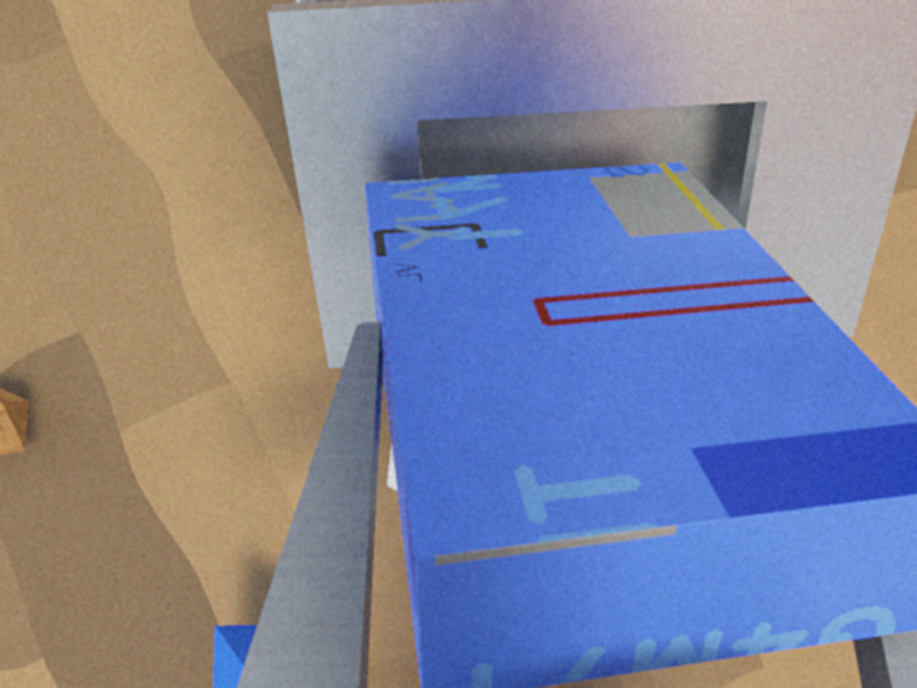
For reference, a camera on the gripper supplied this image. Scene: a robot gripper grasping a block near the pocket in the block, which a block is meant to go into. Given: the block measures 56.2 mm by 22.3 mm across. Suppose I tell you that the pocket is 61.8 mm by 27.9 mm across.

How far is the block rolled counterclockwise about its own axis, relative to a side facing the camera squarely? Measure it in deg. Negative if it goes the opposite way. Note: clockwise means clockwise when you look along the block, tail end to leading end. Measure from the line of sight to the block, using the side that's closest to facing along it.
-24
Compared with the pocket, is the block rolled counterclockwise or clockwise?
clockwise
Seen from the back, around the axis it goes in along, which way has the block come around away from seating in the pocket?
Clockwise
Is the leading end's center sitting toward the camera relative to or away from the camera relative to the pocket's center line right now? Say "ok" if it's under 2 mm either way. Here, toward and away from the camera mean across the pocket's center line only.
ok
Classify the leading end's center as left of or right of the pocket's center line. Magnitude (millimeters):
left, 14 mm
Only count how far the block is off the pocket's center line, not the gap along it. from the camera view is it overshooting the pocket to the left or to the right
to the left
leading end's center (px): (524, 229)
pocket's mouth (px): (589, 183)
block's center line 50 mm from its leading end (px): (605, 400)
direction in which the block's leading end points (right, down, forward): [-0.16, -0.55, 0.82]
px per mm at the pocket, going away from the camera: 4.9
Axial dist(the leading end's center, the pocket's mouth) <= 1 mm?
no
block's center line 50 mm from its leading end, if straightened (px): (562, 406)
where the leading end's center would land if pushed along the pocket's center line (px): (520, 213)
